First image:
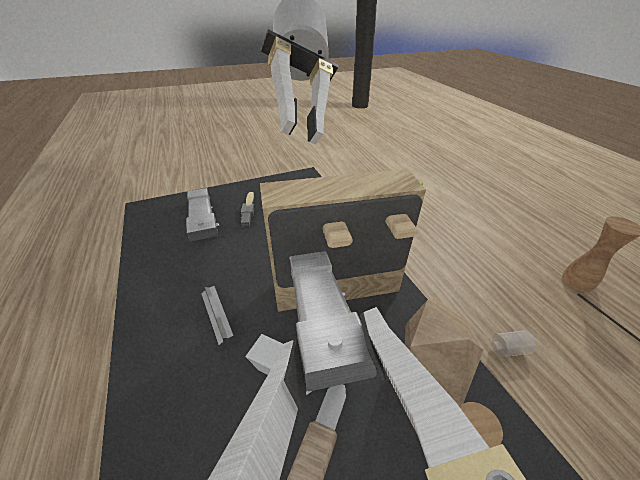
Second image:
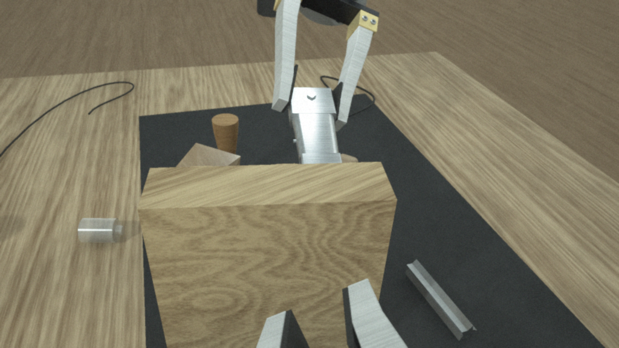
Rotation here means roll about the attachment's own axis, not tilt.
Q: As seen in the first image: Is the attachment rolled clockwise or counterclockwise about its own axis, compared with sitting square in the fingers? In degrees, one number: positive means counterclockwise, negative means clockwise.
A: -21
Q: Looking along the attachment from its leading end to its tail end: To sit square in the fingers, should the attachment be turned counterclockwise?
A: no
